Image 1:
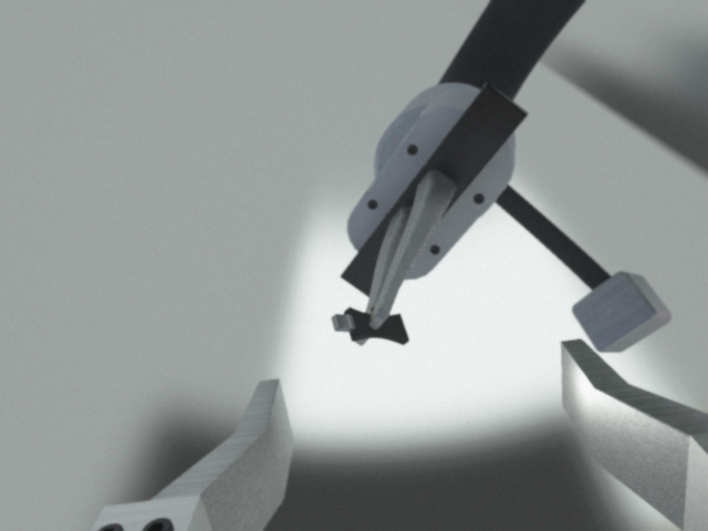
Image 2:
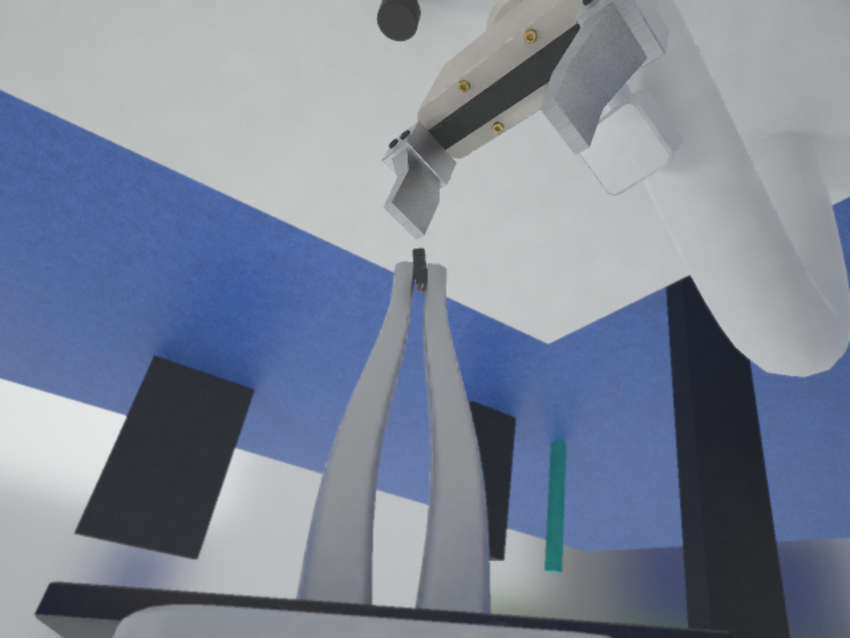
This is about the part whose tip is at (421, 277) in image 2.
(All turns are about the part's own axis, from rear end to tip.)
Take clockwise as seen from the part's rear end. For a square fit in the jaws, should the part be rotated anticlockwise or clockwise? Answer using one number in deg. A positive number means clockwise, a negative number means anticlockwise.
10
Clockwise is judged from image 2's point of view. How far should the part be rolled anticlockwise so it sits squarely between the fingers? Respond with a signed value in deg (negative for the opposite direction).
-10
